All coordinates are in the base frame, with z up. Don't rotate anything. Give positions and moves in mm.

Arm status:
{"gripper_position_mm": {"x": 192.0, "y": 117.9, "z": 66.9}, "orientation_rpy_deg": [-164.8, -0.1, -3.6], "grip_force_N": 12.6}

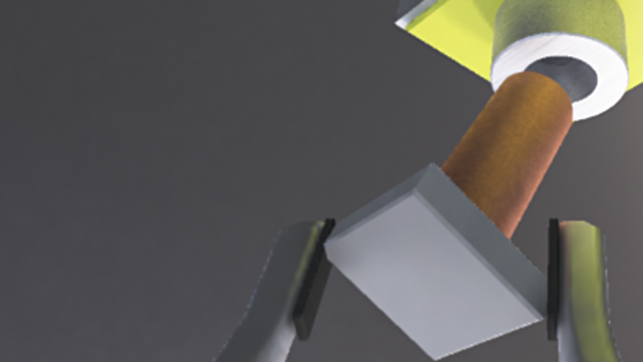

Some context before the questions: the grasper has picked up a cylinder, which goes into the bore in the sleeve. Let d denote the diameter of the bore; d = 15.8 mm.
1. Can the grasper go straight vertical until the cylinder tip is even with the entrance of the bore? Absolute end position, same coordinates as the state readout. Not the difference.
{"x": 192.0, "y": 117.9, "z": 58.1}
